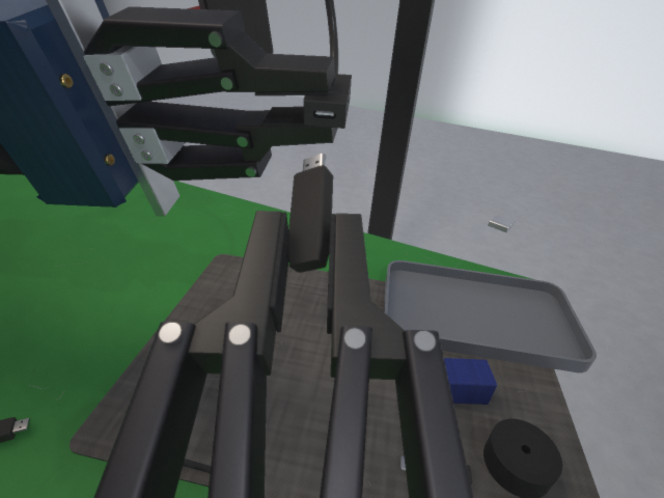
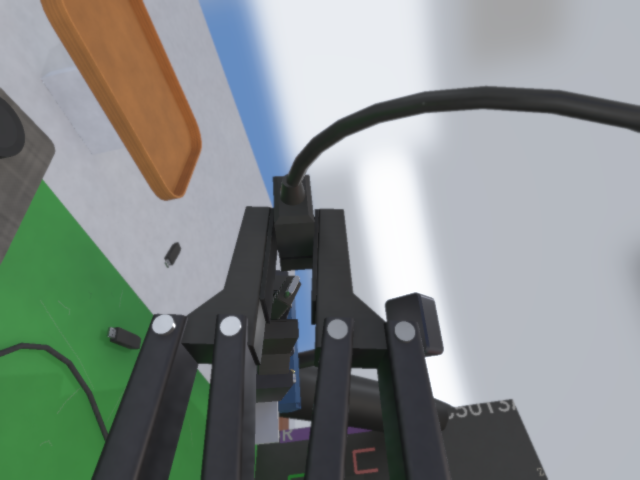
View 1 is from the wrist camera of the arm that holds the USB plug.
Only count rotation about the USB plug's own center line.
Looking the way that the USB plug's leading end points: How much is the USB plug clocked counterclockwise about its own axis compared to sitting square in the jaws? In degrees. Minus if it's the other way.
28.4
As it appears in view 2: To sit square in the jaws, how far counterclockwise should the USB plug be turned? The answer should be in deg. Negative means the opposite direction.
28.4
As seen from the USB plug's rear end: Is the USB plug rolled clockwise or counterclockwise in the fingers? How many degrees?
28.4° counterclockwise
